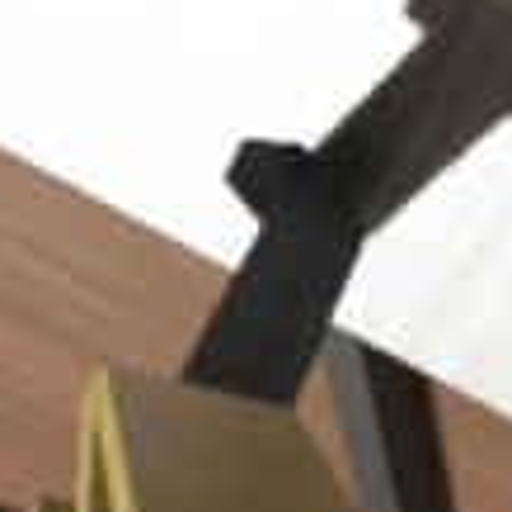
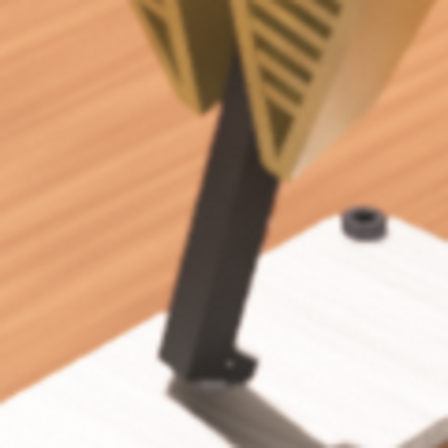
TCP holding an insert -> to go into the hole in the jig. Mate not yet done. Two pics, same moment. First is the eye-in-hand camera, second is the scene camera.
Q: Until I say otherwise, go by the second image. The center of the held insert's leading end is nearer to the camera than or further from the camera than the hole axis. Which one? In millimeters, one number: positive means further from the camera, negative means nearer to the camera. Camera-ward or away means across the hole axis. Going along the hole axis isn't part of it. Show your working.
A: The second image: tip at [194, 358], hole at [218, 364]
The first image: tip at [314, 229], hole at [280, 184]
Let g be the gap along the axis, d the offset away from the second image's camera, and s the offset to the right in the second image
s ≈ -2.5 mm
In the second image it looks 0.5 mm out along the axis: 0.84 g + 0.54 d = 0.5
In the first image it looks 3.8 mm across the axis (right is positive): -0.76 d - 0.65 s = 3.8
Solving: g = 2.4 mm, d = -2.9 mm
So: -2.9
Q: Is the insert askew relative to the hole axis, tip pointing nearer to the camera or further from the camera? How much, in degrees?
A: 9° further
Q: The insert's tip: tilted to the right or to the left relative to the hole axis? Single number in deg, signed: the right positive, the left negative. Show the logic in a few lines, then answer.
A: Tip at [194, 358]
20 mm back along its center line: [234, 207]
If it were straight, that would be at [197, 186]
The difference has a component of 36.9 px to the right
At about 10.24 px/mm, that's 36.9 / 10.24 = 3.6 mm
Its back end leans asin(3.6 / 20) = 10° that way, so its tip points to the left
So: -10
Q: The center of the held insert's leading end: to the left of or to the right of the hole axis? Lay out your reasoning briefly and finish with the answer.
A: Tip at [194, 358], hole at [218, 364]
Gap along the axis ≈ 2.4 mm
Pushed straight in, it lands at [193, 379]
Its miss has a component of 24.6 px to the left
Scale that way ≈ 9.93 px/mm
Offset = 24.6 / 9.93 = 2.5 mm
So: left
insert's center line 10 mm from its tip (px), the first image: [279, 299]
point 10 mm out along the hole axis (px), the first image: [233, 273]
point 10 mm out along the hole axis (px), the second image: [220, 280]
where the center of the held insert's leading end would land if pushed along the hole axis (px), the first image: [324, 207]
